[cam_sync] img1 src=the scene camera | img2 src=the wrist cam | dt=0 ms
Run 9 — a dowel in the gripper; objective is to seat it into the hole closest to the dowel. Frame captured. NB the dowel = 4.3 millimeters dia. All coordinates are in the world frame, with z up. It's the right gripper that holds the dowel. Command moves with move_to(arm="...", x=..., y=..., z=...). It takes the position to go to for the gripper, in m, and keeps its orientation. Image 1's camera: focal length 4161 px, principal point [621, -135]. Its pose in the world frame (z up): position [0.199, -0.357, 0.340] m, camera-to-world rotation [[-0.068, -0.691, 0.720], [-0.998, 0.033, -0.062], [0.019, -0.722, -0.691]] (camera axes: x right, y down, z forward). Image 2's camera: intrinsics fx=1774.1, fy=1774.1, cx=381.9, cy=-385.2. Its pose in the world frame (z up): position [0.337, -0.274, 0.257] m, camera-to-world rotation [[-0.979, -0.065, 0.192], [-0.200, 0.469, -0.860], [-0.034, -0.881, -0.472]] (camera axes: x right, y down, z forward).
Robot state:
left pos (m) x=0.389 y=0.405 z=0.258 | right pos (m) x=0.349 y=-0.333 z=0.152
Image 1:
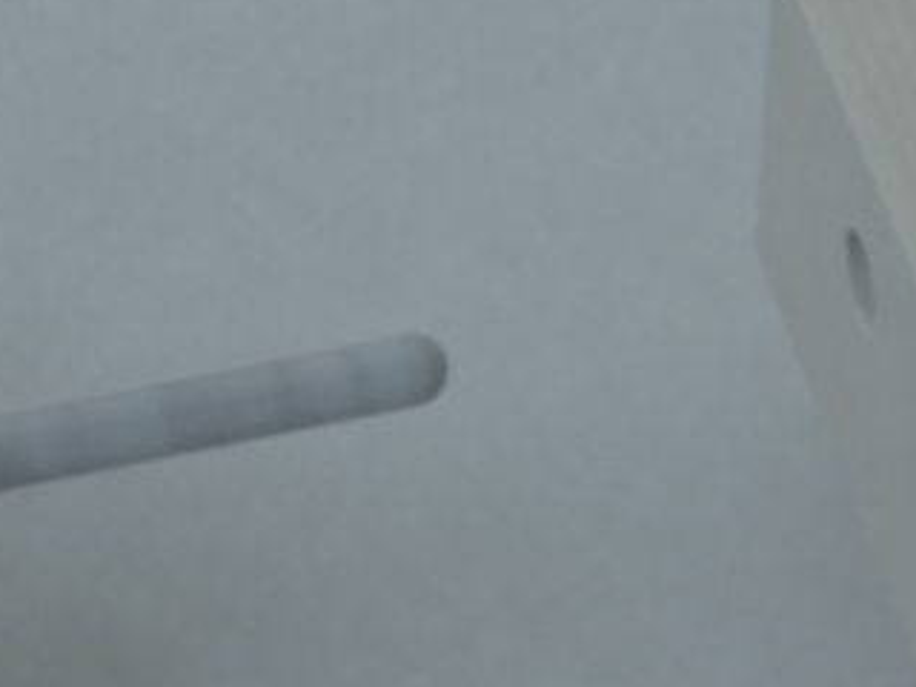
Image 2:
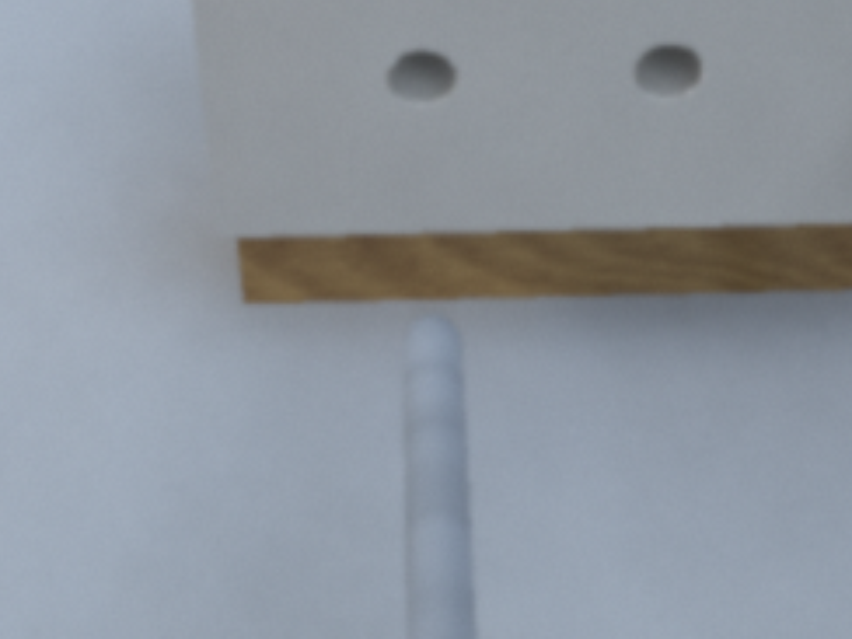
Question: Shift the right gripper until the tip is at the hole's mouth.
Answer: move_to(arm="right", x=0.354, y=-0.358, z=0.152)

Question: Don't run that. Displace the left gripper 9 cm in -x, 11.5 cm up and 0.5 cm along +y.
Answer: move_to(arm="left", x=0.299, y=0.410, z=0.373)
